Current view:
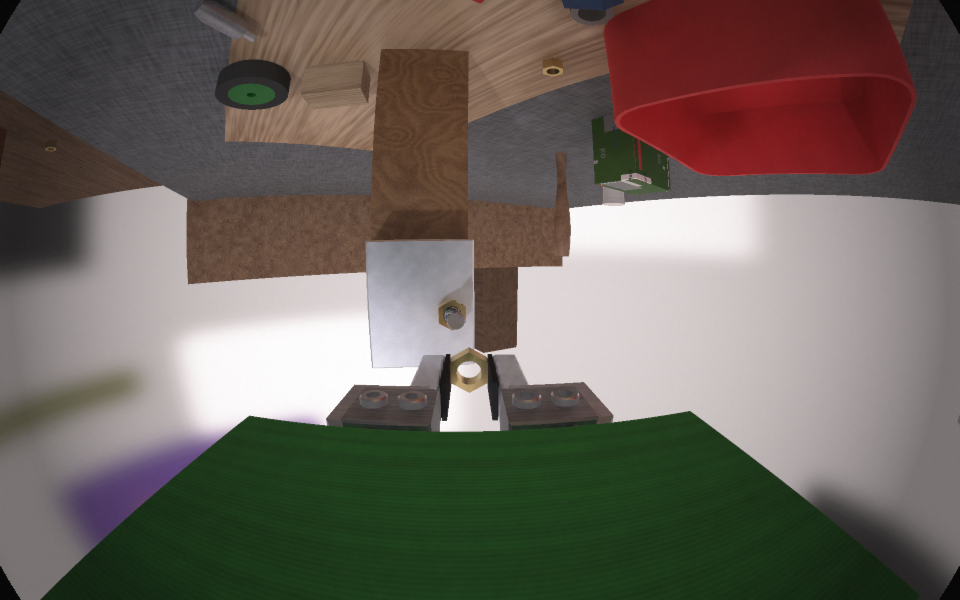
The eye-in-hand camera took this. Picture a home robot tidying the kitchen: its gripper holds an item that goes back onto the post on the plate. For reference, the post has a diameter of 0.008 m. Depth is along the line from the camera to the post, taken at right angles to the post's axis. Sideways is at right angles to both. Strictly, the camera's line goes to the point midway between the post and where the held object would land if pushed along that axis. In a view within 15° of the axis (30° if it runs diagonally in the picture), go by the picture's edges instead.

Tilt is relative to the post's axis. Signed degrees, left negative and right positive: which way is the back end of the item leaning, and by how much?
-8°
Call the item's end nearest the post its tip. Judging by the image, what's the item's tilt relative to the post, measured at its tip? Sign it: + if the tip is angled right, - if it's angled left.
8°
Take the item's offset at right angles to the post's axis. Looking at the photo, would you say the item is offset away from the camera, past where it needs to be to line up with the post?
Yes
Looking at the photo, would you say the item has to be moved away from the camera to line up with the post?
No
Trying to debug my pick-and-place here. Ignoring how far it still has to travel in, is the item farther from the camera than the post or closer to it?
Farther
